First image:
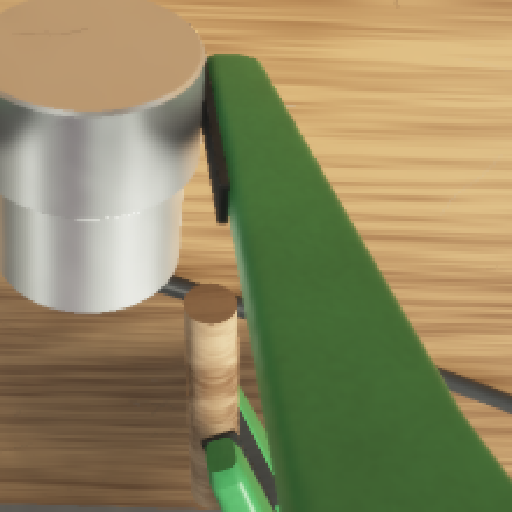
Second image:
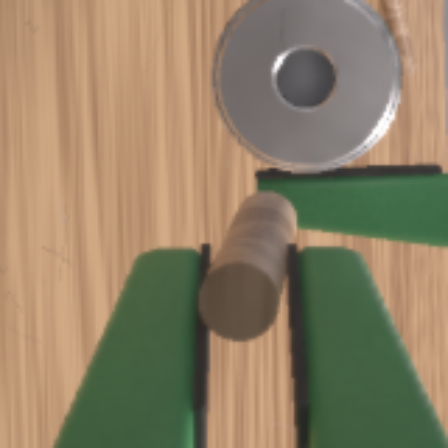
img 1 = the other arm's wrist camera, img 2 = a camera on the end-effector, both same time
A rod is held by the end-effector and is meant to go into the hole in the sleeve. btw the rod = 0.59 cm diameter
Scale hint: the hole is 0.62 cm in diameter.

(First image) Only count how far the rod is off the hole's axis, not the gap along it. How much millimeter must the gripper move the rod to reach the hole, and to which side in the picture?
13 mm to the left
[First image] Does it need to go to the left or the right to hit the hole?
left
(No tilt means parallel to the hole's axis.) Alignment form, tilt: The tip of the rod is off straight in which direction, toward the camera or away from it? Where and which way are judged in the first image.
The tip is off straight by 2° toward the camera.
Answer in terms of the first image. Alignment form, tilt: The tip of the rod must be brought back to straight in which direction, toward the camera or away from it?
The tip must be brought back 2° away from the camera.
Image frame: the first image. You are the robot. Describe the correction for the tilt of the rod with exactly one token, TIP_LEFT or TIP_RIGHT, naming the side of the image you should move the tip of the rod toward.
TIP_RIGHT
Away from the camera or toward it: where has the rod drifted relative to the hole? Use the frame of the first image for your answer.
Away from it
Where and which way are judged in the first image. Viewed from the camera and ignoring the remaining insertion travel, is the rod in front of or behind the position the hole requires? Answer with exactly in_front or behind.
behind
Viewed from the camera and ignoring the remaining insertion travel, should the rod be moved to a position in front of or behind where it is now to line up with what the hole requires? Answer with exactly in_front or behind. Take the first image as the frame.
in_front
